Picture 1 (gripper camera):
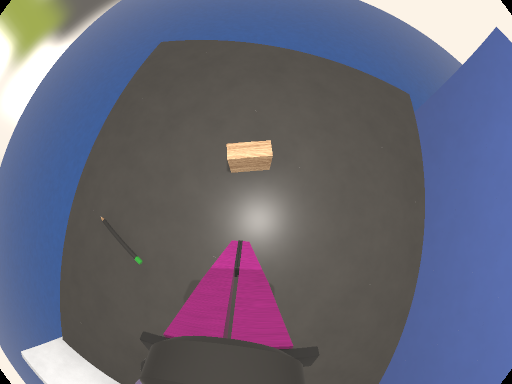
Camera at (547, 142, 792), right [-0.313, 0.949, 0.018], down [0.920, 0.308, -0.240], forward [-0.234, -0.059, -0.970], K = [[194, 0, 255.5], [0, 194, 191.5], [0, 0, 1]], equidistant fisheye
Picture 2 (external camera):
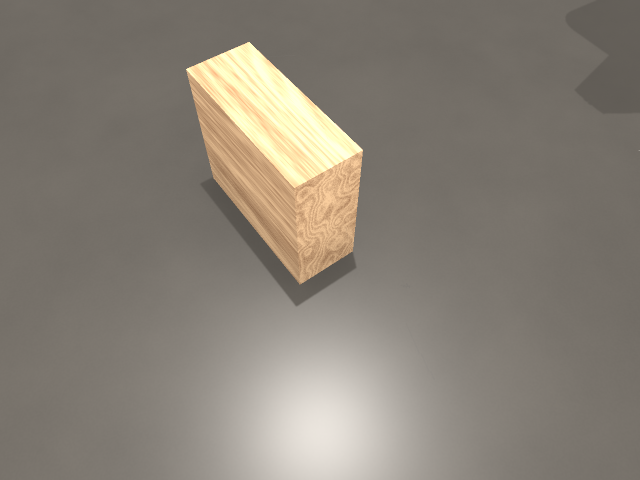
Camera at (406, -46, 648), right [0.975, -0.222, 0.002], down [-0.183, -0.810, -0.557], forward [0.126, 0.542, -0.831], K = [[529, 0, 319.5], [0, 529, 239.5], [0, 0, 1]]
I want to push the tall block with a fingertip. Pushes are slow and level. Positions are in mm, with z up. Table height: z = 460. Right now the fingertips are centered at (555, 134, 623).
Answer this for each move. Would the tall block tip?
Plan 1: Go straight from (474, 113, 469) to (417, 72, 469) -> No
